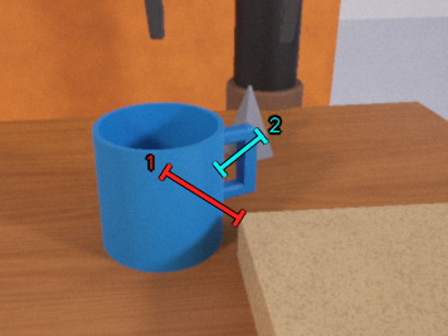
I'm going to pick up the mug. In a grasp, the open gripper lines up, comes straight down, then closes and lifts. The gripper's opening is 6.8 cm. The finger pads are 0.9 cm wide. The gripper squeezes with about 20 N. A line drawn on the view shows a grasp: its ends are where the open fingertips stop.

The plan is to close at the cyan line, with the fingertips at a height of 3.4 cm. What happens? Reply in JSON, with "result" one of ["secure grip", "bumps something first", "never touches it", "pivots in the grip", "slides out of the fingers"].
{"result": "bumps something first"}
